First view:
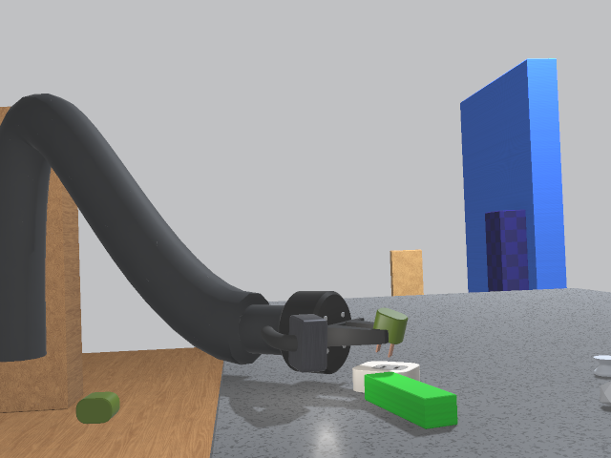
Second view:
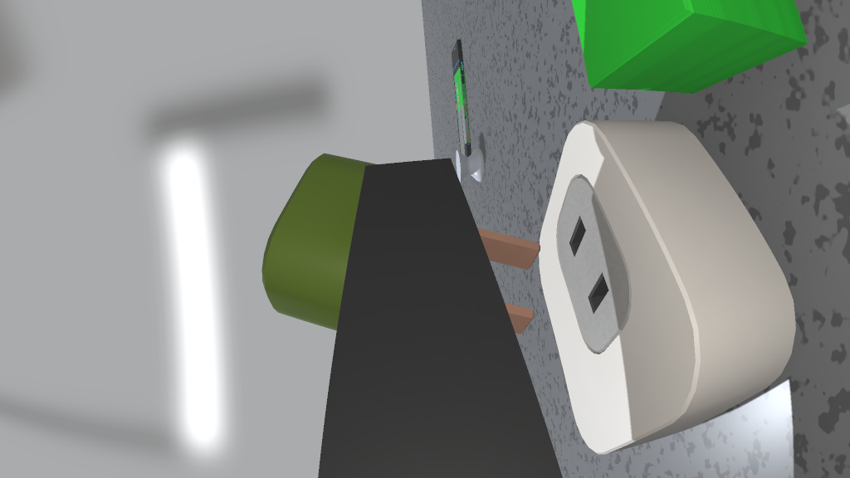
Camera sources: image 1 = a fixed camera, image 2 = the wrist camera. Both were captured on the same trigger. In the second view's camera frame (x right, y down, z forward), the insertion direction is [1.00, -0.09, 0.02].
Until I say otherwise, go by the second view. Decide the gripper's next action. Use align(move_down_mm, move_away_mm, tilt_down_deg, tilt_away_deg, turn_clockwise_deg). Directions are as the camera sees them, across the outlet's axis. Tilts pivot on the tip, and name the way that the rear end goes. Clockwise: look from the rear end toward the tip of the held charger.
align(-3.1, 4.2, 20, -3, -2)
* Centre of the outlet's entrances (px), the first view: (389, 367)
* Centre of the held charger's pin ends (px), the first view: (383, 354)
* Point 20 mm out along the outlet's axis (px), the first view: (389, 345)
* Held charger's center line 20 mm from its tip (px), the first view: (388, 334)
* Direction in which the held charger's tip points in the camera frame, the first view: [-0.17, 0.95, 0.25]
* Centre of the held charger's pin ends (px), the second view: (532, 288)
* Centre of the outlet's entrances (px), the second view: (587, 264)
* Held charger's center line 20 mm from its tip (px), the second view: (414, 259)
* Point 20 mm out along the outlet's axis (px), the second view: (481, 276)
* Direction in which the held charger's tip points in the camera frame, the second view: [0.97, 0.24, -0.06]
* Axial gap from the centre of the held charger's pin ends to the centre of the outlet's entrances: 1.2 cm
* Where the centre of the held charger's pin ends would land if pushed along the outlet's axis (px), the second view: (598, 280)
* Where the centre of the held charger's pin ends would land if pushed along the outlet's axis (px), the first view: (384, 367)
